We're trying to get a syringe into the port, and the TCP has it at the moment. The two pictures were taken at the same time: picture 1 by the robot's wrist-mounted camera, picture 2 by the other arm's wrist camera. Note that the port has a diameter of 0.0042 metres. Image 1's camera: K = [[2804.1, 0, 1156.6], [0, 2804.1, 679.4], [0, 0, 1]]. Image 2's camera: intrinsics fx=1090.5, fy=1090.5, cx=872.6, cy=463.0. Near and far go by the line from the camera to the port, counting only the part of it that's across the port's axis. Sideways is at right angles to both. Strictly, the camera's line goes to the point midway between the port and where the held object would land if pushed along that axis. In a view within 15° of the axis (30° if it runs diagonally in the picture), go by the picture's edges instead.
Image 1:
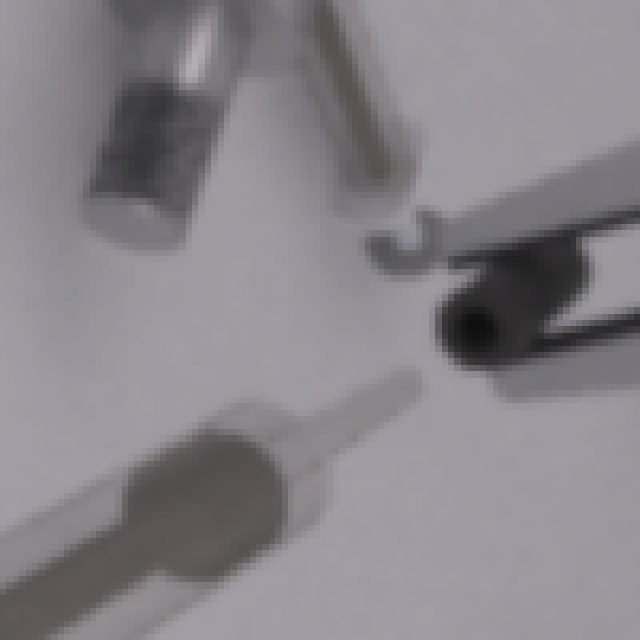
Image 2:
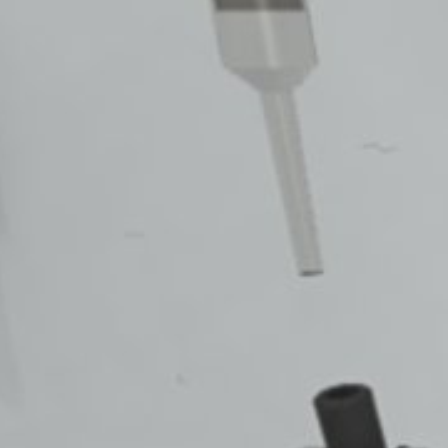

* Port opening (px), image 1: [475, 330]
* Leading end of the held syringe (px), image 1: [407, 384]
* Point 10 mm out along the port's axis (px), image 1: [441, 359]
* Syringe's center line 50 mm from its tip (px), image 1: [84, 579]
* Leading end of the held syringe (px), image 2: [311, 273]
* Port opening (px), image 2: [341, 393]
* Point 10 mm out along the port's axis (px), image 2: [322, 323]
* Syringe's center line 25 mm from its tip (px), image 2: [271, 64]
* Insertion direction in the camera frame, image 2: [0.01, 0.88, 0.48]
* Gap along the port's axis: 0.0164 m
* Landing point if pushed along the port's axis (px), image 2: [343, 390]
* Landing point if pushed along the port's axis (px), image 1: [466, 336]

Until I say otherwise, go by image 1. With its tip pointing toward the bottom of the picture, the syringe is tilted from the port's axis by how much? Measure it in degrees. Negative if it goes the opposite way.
0

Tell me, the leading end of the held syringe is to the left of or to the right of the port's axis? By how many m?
Left, 0.0009 m

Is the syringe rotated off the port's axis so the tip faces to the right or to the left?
Right

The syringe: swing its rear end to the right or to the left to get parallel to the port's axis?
Right

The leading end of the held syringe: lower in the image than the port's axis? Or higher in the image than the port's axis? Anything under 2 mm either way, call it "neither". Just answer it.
neither
